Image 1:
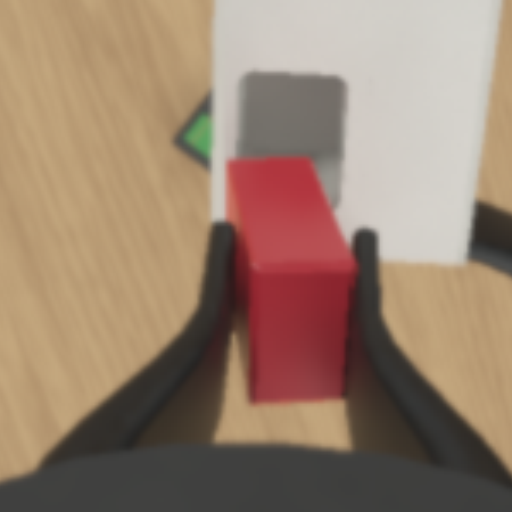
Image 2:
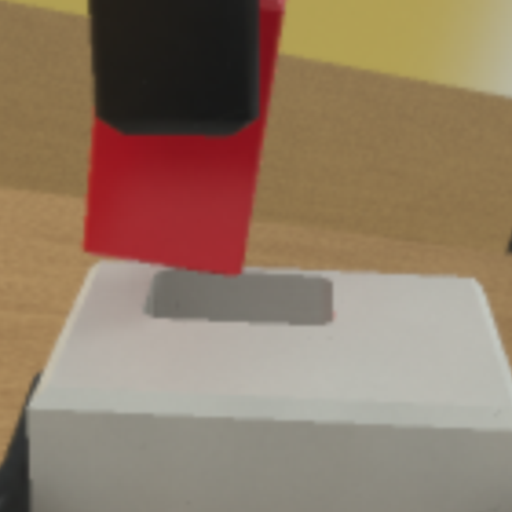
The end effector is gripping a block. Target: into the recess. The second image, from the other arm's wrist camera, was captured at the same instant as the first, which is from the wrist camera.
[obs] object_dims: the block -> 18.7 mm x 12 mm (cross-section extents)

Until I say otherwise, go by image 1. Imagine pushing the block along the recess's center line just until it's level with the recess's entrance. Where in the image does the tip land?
[267, 199]
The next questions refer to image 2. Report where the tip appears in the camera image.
[167, 244]
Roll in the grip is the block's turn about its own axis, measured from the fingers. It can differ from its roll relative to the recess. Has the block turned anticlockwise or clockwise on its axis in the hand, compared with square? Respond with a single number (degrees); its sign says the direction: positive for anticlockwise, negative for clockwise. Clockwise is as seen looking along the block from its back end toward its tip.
1
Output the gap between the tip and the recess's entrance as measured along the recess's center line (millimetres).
5
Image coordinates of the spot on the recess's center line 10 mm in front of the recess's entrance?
[243, 216]
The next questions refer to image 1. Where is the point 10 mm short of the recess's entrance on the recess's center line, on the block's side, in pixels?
[288, 178]
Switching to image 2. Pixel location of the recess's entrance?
[240, 296]
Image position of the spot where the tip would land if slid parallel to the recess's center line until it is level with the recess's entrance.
[167, 283]
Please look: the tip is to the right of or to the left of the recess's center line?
Left
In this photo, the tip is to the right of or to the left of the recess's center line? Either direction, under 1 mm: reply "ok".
Left
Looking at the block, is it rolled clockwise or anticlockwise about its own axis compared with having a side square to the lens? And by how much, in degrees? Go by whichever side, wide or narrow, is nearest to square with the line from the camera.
3° clockwise
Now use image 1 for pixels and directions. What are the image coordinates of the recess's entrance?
[290, 144]
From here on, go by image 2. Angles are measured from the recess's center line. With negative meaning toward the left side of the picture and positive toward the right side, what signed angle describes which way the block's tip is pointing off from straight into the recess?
-6°
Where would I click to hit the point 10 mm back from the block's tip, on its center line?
[176, 170]
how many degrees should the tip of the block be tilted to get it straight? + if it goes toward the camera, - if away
+10°
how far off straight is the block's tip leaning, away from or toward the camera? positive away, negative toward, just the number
+10°
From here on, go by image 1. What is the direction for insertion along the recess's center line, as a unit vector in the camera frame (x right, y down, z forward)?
[0.02, -0.48, 0.88]
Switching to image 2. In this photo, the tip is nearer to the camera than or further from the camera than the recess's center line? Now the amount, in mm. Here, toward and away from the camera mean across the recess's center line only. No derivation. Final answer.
4 mm further
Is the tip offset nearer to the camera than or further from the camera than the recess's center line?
Further
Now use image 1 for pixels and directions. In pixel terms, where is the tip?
[266, 216]
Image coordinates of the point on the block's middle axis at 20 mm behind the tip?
[285, 282]
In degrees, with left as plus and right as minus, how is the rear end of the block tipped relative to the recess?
-9°
